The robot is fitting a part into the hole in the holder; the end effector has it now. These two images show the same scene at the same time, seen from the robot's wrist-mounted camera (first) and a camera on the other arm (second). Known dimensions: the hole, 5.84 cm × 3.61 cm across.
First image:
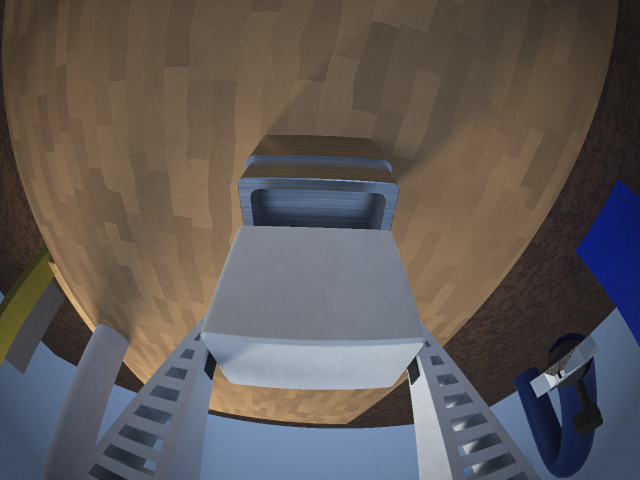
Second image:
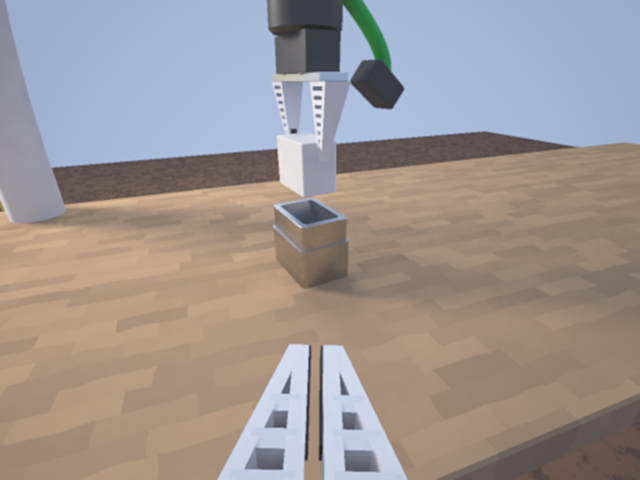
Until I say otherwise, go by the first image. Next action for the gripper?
It's lined up and straight, so push it straight in.
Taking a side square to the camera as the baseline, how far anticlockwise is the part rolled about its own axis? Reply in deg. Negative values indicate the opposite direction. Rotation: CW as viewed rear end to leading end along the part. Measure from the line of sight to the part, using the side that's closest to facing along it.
-1
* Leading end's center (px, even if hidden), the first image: (314, 260)
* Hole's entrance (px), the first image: (317, 226)
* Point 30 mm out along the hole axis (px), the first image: (316, 273)
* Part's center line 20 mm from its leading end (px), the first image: (313, 301)
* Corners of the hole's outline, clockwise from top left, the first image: (249, 189), (387, 194), (373, 257), (257, 253)
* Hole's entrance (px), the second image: (308, 211)
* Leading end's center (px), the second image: (306, 187)
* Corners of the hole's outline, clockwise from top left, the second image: (279, 205), (311, 199), (340, 217), (304, 225)
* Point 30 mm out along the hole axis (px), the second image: (307, 180)
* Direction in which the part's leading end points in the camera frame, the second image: [0.02, 0.90, 0.43]
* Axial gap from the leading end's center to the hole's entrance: 23.1 mm
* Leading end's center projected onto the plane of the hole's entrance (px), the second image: (307, 210)
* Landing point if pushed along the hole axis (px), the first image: (314, 225)
